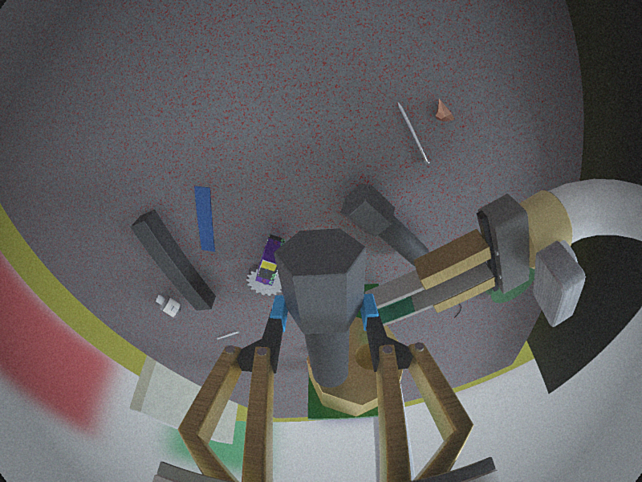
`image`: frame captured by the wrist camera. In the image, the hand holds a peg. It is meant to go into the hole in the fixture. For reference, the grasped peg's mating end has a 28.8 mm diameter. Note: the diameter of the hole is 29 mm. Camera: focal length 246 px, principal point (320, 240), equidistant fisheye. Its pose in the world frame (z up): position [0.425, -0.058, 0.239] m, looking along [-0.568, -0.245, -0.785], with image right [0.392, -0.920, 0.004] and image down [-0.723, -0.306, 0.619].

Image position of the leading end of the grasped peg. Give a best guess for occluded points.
(330, 372)
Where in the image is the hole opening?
(370, 356)
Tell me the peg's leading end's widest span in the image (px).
35 px
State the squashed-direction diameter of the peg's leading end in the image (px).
30 px
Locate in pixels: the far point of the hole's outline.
(372, 343)
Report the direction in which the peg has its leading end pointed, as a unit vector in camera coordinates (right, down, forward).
[0.07, 0.84, 0.53]
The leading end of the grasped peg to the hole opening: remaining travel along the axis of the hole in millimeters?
24.5 mm
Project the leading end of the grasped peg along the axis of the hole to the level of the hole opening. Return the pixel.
(330, 381)
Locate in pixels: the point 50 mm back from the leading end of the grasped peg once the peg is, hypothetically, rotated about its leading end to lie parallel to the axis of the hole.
(331, 344)
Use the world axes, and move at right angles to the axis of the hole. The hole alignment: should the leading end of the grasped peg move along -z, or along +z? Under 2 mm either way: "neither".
-z
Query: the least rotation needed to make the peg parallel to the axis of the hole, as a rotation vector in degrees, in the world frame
[2, -6, -3]
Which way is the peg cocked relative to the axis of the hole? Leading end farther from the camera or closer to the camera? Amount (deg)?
Closer, 5 deg
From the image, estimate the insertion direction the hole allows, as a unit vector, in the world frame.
[-0.91, -0.41, 0.00]
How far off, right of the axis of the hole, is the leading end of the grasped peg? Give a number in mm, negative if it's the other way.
-31.2
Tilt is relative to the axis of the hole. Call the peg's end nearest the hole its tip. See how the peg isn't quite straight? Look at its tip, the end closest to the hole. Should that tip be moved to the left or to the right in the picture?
Left
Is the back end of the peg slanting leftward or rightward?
It slants leftward.
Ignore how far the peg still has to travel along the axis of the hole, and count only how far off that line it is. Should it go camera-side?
No.
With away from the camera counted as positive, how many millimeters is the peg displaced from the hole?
-33.4 mm
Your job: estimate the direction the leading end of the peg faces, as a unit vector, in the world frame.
[-0.89, -0.45, 0.11]
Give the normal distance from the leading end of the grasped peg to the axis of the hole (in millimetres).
45.7 mm
